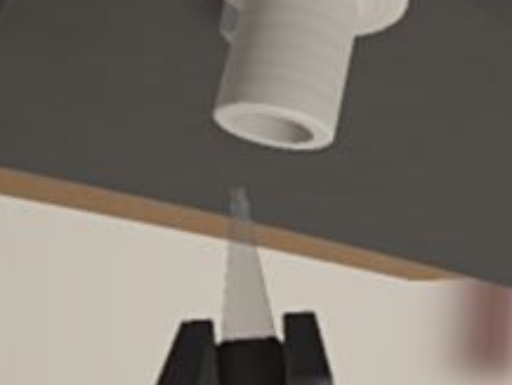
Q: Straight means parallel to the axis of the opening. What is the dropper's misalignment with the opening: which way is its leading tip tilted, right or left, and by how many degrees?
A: Left, 15 degrees
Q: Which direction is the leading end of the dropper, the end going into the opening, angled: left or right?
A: left
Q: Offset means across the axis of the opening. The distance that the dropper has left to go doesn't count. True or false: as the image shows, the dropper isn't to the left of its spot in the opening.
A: False
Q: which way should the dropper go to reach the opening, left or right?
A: right
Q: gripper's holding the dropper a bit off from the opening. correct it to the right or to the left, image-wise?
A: to the right
